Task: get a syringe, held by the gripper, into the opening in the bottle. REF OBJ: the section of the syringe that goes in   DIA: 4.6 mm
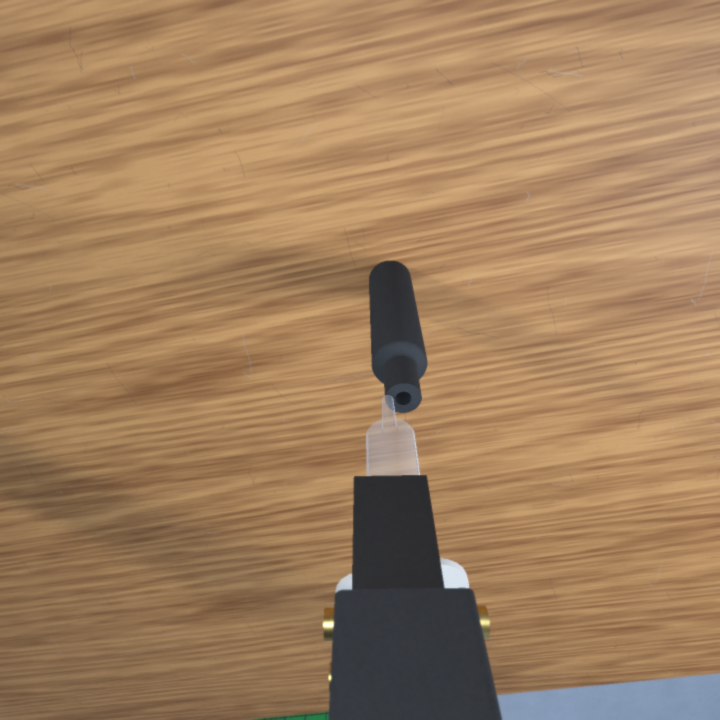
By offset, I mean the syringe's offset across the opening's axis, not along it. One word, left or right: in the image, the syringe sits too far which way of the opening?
left
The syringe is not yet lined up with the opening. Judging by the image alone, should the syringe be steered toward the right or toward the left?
Toward the right
